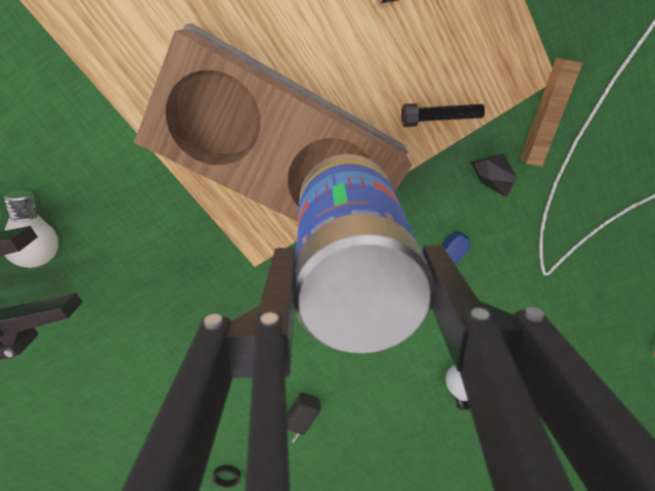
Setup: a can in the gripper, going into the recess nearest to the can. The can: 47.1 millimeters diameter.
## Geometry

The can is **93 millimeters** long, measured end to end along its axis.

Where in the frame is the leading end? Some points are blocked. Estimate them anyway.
(345,197)
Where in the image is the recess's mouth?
(331,181)
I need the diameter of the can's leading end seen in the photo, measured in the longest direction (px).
84
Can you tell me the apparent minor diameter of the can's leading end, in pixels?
77
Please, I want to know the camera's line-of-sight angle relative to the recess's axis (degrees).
20
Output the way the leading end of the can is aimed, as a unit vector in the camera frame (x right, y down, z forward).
[-0.03, -0.46, 0.89]
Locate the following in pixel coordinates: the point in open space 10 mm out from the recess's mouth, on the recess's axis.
(331,187)
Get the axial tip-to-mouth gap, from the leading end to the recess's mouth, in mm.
53.7
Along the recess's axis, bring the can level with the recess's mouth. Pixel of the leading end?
(339,165)
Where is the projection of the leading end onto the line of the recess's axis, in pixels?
(335,216)
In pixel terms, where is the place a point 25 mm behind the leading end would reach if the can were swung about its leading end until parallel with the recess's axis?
(349,218)
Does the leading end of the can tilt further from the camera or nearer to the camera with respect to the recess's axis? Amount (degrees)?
0°
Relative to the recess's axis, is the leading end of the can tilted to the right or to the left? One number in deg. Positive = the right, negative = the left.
0
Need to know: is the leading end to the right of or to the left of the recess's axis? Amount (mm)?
6.7 mm right
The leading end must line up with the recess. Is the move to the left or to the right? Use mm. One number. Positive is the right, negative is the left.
-6.7
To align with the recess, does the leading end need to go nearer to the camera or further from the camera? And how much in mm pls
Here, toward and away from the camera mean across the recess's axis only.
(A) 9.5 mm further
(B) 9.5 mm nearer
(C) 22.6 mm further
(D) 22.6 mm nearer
A
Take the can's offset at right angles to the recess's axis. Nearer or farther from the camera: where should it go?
farther
